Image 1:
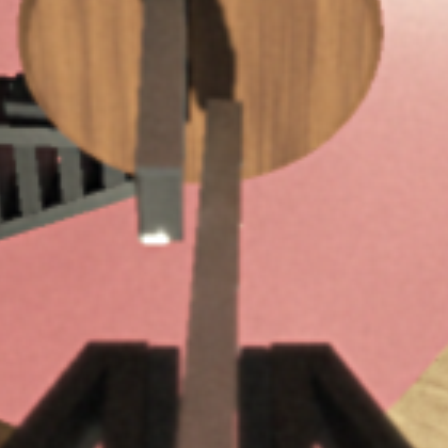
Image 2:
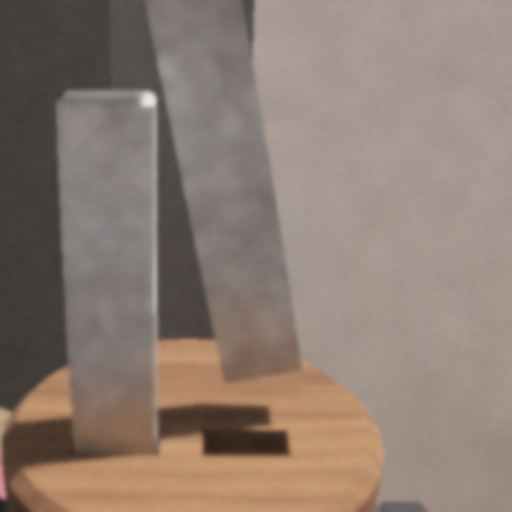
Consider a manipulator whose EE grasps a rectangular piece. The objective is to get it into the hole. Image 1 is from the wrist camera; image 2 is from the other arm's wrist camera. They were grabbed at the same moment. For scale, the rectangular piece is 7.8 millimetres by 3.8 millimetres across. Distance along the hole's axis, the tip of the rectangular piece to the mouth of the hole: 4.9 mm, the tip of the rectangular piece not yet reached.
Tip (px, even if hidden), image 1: (224, 132)
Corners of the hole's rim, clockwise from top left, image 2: (201, 429), (287, 430), (291, 456), (202, 455)
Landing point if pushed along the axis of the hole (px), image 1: (223, 104)
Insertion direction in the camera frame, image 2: [-0.01, 0.92, 0.39]
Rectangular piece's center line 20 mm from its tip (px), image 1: (219, 229)
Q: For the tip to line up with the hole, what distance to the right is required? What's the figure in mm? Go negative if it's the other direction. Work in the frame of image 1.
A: -6
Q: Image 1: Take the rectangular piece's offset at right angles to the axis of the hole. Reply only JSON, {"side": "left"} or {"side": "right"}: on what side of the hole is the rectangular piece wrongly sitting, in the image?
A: {"side": "right"}
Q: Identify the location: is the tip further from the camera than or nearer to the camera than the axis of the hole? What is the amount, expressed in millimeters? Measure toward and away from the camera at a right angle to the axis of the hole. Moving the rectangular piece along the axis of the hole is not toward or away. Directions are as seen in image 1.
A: 2 mm further
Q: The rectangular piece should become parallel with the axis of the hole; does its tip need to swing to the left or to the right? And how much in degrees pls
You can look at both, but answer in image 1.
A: 2.7° left
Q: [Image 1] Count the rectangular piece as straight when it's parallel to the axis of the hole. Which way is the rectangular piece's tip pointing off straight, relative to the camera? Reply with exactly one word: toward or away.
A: away
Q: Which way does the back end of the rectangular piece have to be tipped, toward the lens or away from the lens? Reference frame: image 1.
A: Away from the lens
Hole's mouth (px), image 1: (169, 91)
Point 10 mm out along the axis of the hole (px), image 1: (168, 150)
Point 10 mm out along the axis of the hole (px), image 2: (250, 352)
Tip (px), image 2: (262, 369)
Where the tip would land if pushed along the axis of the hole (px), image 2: (260, 410)
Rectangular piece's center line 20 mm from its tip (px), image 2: (229, 183)
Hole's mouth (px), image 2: (245, 442)
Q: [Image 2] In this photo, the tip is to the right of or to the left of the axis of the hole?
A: Right
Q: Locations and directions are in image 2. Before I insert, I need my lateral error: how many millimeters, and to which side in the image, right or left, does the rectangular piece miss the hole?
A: 1 mm, right
